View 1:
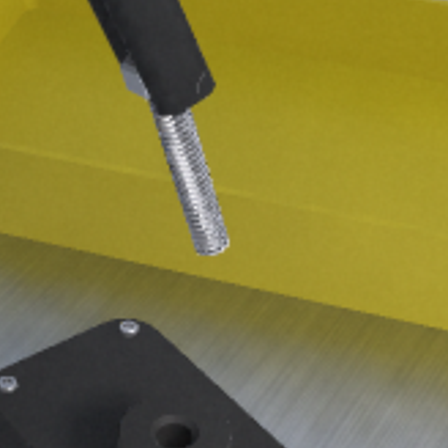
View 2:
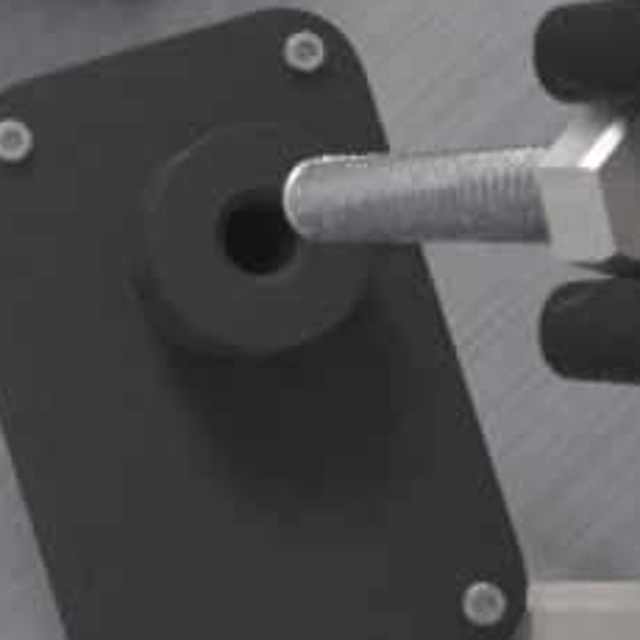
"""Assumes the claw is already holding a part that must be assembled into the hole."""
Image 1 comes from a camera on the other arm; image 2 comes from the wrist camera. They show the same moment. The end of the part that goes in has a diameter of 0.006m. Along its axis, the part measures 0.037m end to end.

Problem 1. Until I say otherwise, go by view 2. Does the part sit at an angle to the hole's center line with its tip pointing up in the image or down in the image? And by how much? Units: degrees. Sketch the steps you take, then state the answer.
Tip at (318, 199)
30 mm back along its center line: (586, 192)
If it were straight, that would be at (454, 140)
The difference has a component of 47.4 px down in the image
At about 17.39 px/mm, that's 47.4 / 17.39 = 2.7 mm
Its tail end leans asin(2.7 / 30) = 5° that way, so its tip points up in the image
Answer: up, 5°
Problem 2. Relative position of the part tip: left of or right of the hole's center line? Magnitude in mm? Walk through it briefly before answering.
Tip at (318, 199), hole at (263, 237)
Gap along the axis ≈ 40.7 mm
Pushed straight in, it lands at (202, 248)
Its miss has a component of 61.4 px left
Scale that way ≈ 10.88 px/mm
Offset = 61.4 / 10.88 = 5.6 mm
Answer: left, 5.6 mm
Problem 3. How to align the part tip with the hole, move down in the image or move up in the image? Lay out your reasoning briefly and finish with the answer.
Tip at (318, 199), hole at (263, 237)
Gap along the axis ≈ 40.7 mm
Pushed straight in, it lands at (202, 248)
Its miss has a component of 12.3 px down in the image
Scale that way ≈ 10.99 px/mm
Offset = 12.3 / 10.99 = 1.1 mm
Answer: up
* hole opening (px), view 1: (174, 431)
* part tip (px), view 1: (212, 245)
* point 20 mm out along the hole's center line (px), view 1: (178, 350)
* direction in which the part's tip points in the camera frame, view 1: [0.27, 0.68, 0.69]
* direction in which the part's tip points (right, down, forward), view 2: [-0.35, -0.01, 0.94]
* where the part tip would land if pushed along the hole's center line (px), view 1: (201, 421)
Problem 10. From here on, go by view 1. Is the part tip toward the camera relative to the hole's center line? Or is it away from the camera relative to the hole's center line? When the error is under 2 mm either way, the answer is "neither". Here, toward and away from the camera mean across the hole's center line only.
away
